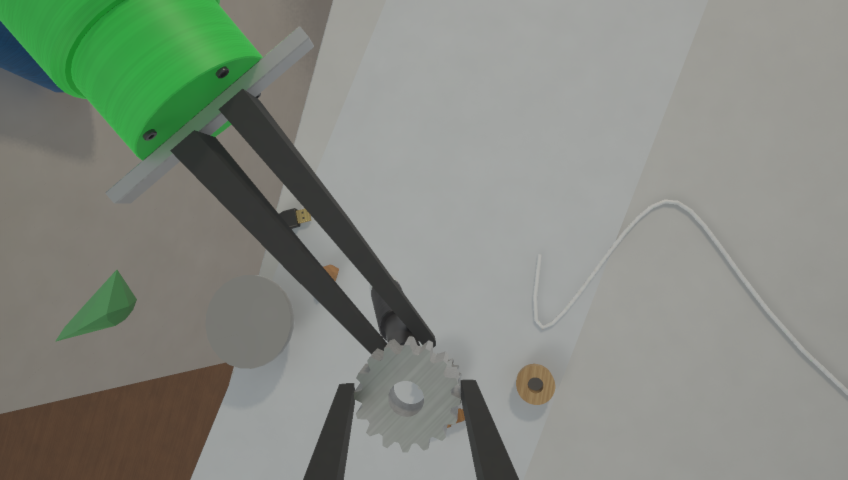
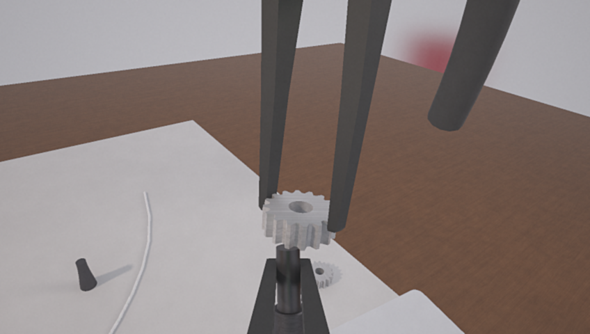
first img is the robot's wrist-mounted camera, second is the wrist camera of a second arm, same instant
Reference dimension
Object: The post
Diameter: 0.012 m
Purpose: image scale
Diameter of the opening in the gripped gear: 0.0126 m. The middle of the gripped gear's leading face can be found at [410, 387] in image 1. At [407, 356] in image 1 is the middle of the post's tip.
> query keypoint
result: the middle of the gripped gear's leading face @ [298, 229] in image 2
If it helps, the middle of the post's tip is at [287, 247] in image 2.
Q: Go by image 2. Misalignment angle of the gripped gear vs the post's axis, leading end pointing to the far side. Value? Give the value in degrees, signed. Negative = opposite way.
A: 18
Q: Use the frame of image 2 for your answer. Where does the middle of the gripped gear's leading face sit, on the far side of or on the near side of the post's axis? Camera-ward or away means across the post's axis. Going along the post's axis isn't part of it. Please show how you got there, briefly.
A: Image 2: leading end at [298, 229], post at [287, 247]
Image 1: leading end at [410, 387], post at [407, 356]
Let g be the gap along the axis, d the offset away from image 2's camera, and s the offset to the right in image 2
s ≈ 5.7 mm
In image 2 it looks 8.9 mm out along the axis: 0.96 g + 0.29 d = 8.9
In image 1 it looks 11.0 mm out along the axis: 0.44 g + 0.83 d + 0.33 s = 11.0
Solving: g = 7.1 mm, d = 7.2 mm
So: far side
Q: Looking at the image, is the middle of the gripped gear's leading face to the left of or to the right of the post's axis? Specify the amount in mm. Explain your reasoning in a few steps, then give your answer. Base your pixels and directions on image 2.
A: Leading end at [298, 229], post at [287, 247]
Gap along the axis ≈ 7.2 mm
Pushed straight on, it lands at [298, 242]
Its miss has a component of 11.3 px right
Scale that way ≈ 1.98 px/mm
Offset = 11.3 / 1.98 = 5.7 mm
So: 5.7 mm right
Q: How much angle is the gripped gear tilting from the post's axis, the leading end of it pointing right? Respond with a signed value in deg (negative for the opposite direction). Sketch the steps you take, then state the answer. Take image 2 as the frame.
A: Leading end at [298, 229]
10 mm back along its center line: [300, 211]
If it were straight, that would be at [298, 209]
The difference has a component of 1.9 px right
At about 1.97 px/mm, that's 1.9 / 1.97 = 1.0 mm
Its rear end leans asin(1.0 / 10) = 6° that way, so its leading end points left
So: -6
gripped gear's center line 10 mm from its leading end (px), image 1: [407, 396]
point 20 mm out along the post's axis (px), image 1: [415, 380]
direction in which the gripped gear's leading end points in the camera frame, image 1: [0.11, -0.03, 0.99]
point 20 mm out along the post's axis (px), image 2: [286, 207]
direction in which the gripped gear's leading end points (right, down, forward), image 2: [-0.07, 0.93, 0.36]
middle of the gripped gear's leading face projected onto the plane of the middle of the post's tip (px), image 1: [407, 378]
